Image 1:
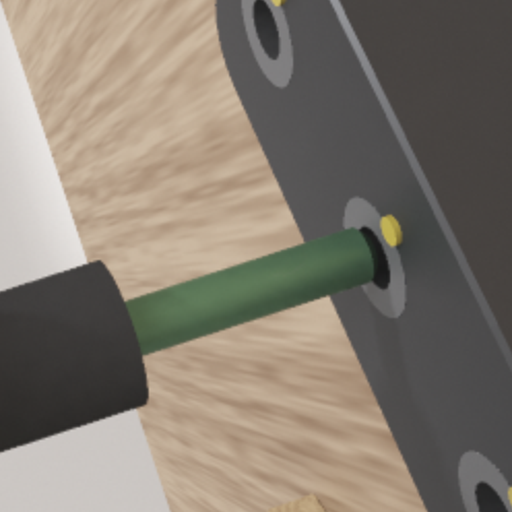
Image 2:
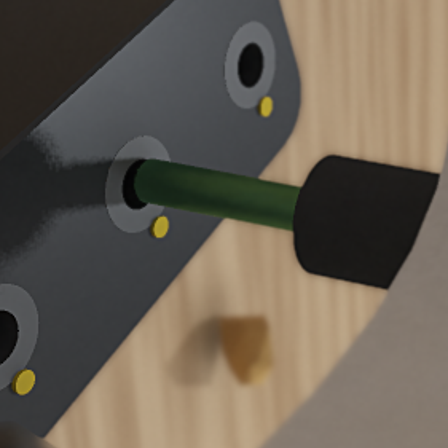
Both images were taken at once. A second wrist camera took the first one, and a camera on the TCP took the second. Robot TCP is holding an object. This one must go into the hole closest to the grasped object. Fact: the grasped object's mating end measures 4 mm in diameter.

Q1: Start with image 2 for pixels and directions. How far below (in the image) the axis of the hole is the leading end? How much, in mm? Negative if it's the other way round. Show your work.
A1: Leading end at [144, 179], hole at [139, 184]
Gap along the axis ≈ 0.2 mm
Pushed straight in, it lands at [142, 179]
Its miss has a component of 5.6 px toward the top of the picture
Scale that way ≈ 11.27 px/mm
Offset = 5.6 / 11.27 = 0.5 mm
So: -0.5

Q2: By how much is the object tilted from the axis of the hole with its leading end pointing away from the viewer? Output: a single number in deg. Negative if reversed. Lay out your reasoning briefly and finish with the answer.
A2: If it were straight, the object would be seen about 53° from end-on
It's seen about 54° from end-on
Its back end leans 54 - 53 = 1° away from the viewer, so its leading end points toward the viewer
So: -1
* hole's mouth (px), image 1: [374, 257]
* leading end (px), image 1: [368, 252]
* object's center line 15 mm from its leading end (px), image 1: [162, 319]
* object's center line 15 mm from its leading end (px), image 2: [293, 208]
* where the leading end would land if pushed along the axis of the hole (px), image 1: [370, 251]
